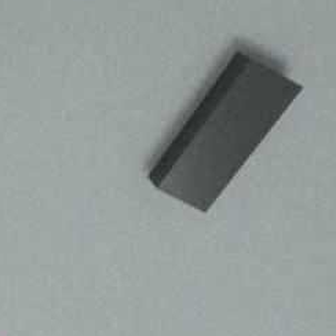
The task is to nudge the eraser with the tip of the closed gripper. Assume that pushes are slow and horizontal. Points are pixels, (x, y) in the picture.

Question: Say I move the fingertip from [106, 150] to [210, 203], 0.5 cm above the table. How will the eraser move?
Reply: It slides, and turns counterclockwise by about 45° (seen from above).
